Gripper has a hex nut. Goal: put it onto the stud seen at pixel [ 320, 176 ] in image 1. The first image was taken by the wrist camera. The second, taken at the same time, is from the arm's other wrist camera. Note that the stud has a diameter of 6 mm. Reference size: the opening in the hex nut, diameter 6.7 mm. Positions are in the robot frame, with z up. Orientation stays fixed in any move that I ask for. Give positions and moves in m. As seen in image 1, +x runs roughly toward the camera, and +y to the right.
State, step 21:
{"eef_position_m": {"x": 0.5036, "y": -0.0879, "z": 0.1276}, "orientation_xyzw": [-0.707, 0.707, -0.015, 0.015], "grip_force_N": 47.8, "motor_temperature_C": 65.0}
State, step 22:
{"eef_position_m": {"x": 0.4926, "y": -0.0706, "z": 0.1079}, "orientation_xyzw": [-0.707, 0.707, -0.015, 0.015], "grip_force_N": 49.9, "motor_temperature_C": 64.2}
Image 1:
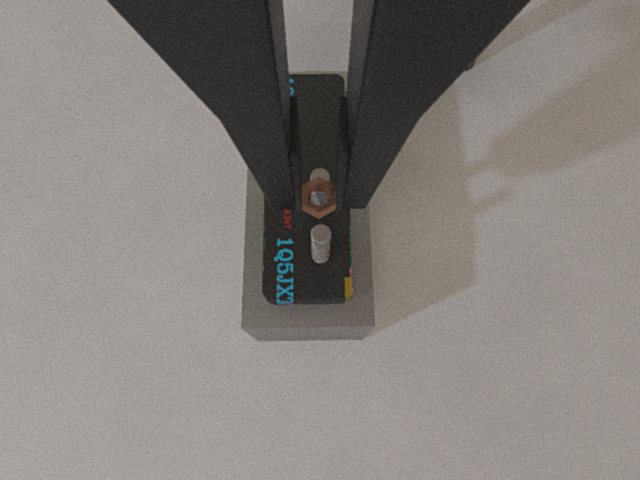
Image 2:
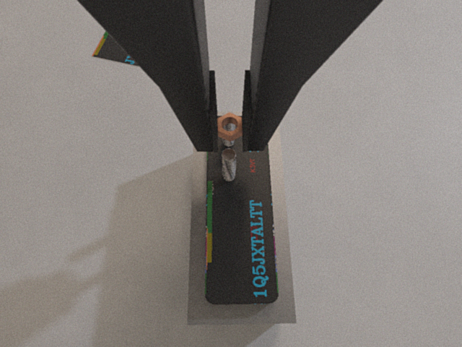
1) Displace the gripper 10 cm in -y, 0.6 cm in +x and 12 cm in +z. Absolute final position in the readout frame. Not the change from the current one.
{"x": 0.4986, "y": -0.1706, "z": 0.2279}
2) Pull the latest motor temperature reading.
64.2 C
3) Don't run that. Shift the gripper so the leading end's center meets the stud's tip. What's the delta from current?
{"x": -0.0095, "y": 0.0006, "z": -0.0029}
